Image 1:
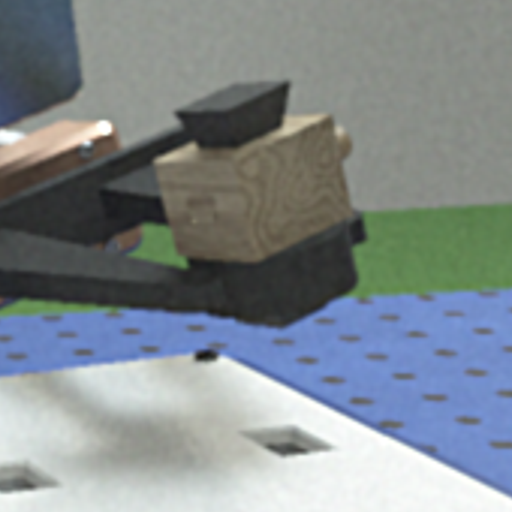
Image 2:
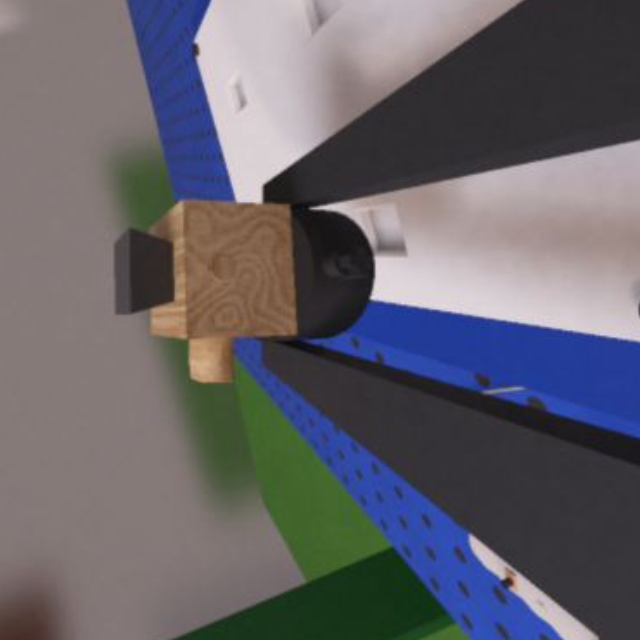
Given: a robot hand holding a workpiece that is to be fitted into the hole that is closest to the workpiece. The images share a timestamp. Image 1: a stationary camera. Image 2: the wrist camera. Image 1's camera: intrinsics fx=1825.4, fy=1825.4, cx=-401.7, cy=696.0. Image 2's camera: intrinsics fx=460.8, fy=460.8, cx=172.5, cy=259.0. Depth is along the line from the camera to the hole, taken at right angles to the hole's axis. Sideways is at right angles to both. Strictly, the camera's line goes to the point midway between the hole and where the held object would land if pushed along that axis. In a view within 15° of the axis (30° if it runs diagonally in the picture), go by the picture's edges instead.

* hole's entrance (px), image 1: (288, 440)
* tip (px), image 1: (281, 316)
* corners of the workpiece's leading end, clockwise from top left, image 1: (237, 323), (280, 302), (326, 308), (282, 329)
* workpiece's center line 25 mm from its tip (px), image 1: (257, 213)
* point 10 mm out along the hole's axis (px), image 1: (293, 398)
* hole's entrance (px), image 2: (379, 231)
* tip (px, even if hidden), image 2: (334, 275)
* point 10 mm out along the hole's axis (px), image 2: (347, 241)
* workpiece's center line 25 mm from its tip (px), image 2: (239, 275)
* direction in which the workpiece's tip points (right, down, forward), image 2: [0.96, 0.01, 0.27]
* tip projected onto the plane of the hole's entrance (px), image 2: (422, 247)
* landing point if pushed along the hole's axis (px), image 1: (269, 417)

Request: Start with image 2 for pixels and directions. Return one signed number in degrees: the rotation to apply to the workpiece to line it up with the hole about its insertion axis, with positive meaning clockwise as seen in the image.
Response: 6

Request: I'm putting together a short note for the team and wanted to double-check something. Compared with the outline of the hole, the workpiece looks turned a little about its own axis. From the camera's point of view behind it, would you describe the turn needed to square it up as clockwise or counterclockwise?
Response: Clockwise

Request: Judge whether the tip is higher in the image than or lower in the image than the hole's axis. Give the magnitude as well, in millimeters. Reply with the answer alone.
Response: 7.3 mm lower

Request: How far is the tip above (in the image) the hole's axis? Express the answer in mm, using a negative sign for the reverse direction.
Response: -7.3

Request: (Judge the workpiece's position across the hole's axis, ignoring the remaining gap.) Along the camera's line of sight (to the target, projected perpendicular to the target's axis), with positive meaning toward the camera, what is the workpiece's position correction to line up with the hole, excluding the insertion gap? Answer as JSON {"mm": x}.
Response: {"mm": -15.1}

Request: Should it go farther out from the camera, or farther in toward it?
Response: Farther out from the camera, 15.1 mm.

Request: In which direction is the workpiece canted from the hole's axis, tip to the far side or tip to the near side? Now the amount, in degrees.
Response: 10° to the far side

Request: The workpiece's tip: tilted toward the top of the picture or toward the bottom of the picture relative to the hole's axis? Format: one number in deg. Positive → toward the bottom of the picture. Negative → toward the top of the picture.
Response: 15

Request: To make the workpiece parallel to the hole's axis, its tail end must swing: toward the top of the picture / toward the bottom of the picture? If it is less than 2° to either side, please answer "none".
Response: down

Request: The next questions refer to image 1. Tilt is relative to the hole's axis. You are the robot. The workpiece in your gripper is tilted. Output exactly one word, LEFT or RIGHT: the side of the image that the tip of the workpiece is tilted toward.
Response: RIGHT
